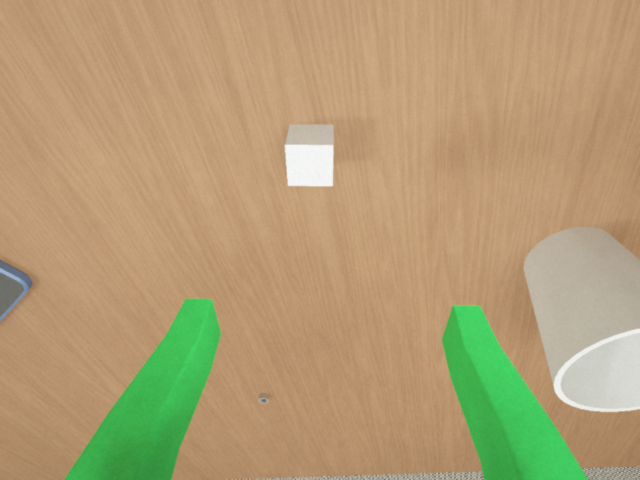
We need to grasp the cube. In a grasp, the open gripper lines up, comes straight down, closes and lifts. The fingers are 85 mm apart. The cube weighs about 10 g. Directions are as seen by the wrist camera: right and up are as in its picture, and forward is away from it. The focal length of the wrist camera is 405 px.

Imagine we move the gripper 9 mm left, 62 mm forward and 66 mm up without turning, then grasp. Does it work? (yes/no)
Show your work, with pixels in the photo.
Open fingertips: (229, 170) and (391, 172)
Their height above the table: 12 mm
Way in: clear.
The fingers overlap it by 11 mm from their tips.
Width at the pads: 21 mm
Once gripped, the pads press on it head-on.
Weight: about 10 g
Center of mass: (310, 154), 7 mm horizontally from the middle of where it's gripped
The pads can hold that.
Answer: yes

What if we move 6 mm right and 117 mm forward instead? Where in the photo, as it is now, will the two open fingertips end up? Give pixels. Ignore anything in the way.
(270, 283) and (399, 286)

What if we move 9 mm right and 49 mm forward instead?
(259, 298) and (433, 303)

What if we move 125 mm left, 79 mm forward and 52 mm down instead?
(33, 381) and (180, 386)

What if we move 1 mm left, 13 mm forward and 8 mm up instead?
(223, 291) and (435, 297)
